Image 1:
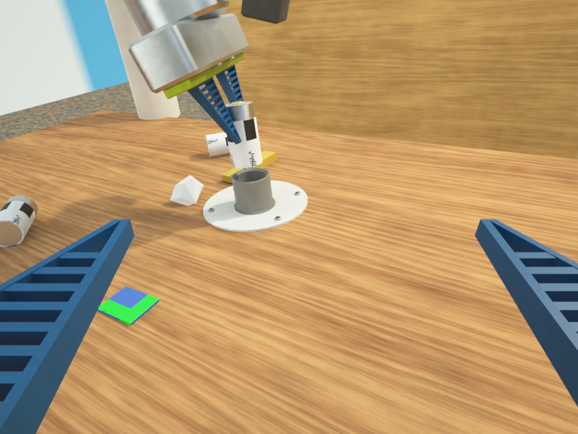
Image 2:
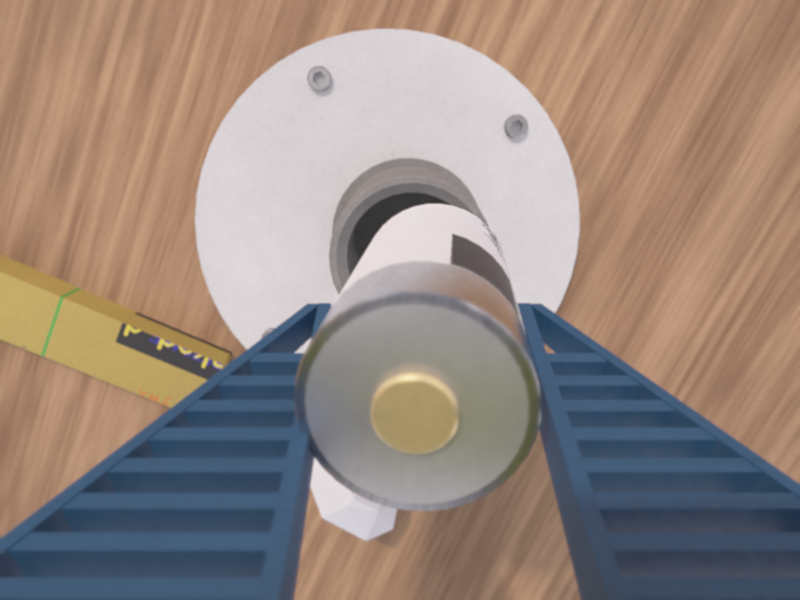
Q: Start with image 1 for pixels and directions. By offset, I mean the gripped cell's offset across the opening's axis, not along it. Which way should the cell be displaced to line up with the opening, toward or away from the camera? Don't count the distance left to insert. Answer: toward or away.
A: away
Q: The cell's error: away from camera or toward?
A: Toward the camera.
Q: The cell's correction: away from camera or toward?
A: Away from the camera.
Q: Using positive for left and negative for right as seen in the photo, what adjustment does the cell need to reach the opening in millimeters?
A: -1.3 mm
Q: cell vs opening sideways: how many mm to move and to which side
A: 1.3 mm, right
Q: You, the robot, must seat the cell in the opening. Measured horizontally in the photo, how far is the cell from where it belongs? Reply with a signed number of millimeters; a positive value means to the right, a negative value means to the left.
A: -1.3 mm
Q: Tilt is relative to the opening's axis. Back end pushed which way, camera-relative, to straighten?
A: Toward the camera.
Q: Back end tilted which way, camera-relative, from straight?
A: Away from the camera.
